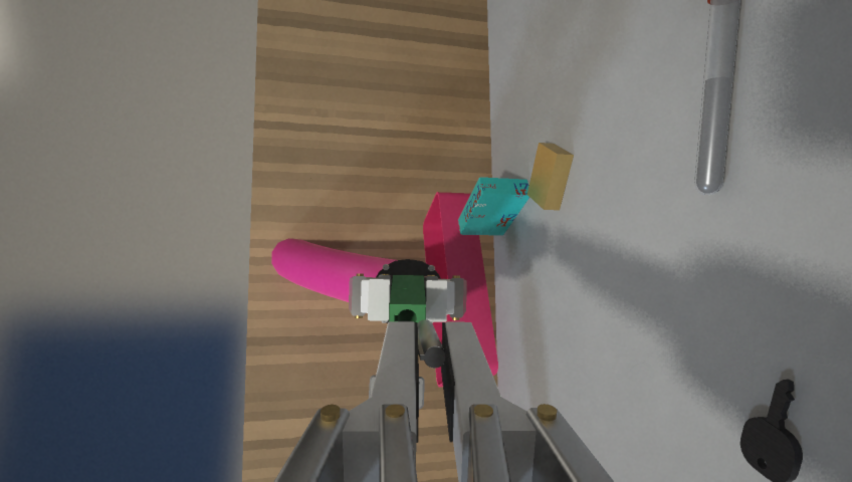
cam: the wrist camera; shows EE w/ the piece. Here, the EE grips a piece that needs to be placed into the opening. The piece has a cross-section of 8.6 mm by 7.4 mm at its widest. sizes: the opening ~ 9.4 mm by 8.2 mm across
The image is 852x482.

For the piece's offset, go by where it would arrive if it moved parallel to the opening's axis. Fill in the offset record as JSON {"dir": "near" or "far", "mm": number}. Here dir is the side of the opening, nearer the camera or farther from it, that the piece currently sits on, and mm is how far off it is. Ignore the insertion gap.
{"dir": "far", "mm": 1.1}
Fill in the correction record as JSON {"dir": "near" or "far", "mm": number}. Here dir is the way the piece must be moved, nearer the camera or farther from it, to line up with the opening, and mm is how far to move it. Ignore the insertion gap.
{"dir": "near", "mm": 1.1}
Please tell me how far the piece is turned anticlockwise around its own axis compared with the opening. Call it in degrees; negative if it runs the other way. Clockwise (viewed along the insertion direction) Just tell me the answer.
1
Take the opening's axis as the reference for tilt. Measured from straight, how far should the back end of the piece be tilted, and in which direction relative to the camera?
11°, away from the camera
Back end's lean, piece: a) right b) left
a
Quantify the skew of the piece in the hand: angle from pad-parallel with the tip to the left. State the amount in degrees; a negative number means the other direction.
3
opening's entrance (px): [407, 318]
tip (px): [424, 328]
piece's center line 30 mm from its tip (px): [432, 349]
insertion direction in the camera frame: [-0.03, -0.25, 0.97]
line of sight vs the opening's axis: 24 degrees
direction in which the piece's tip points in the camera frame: [-0.09, -0.05, 0.99]
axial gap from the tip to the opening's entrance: 7.6 mm
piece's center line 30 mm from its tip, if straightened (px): [427, 365]
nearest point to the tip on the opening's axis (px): [407, 326]
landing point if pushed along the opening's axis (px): [424, 320]
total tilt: 12 degrees
